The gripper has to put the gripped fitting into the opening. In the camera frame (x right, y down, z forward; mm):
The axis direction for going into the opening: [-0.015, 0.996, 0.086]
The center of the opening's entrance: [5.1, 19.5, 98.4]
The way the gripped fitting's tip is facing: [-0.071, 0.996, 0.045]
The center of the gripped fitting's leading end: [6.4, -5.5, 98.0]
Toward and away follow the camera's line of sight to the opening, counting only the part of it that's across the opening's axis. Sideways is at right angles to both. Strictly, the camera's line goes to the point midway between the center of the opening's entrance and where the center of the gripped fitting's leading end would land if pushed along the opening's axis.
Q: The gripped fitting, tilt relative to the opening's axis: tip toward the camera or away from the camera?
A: Toward
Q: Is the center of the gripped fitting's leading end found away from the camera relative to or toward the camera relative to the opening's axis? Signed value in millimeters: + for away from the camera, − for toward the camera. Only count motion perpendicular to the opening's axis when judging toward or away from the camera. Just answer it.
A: 1.8
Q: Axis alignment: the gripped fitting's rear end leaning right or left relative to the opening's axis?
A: Right
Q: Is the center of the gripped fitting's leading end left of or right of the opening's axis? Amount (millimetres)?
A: Right, 0.8 mm
